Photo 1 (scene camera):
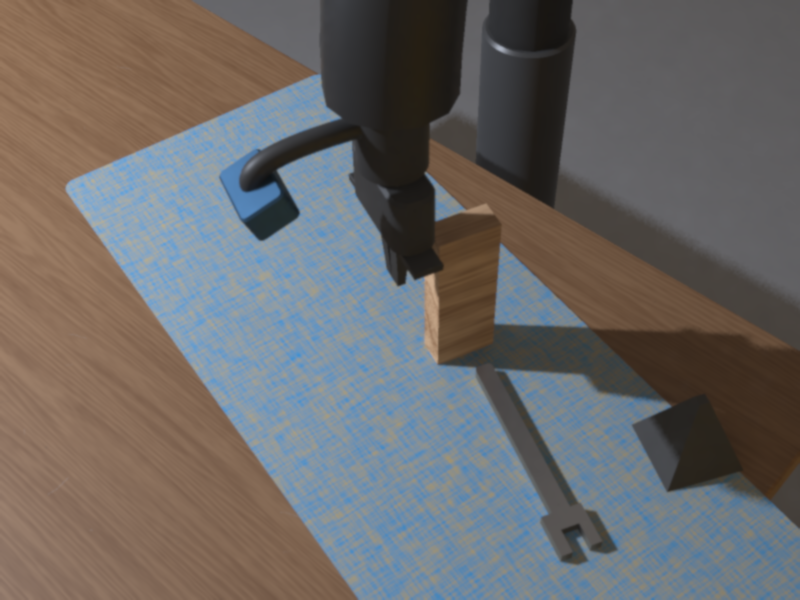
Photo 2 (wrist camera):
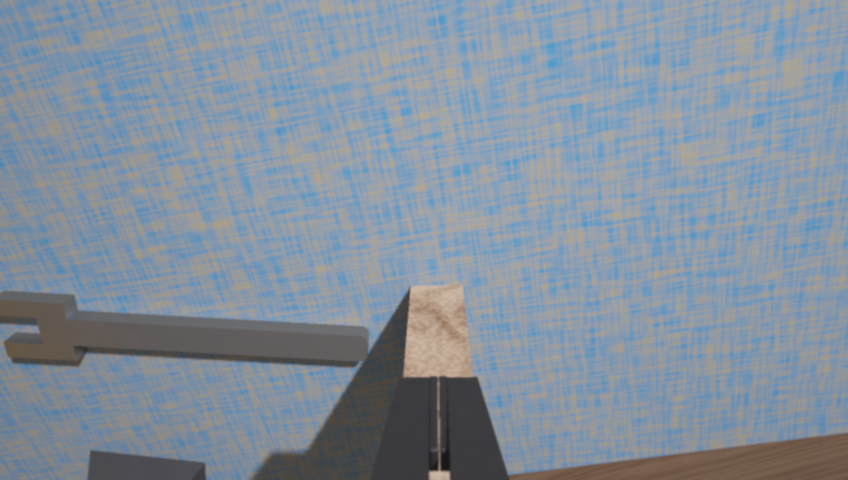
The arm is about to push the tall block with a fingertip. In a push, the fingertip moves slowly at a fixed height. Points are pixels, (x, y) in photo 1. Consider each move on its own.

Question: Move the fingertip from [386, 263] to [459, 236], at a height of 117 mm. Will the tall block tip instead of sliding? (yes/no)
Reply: yes

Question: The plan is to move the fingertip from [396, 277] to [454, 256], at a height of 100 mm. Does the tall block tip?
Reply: Yes.
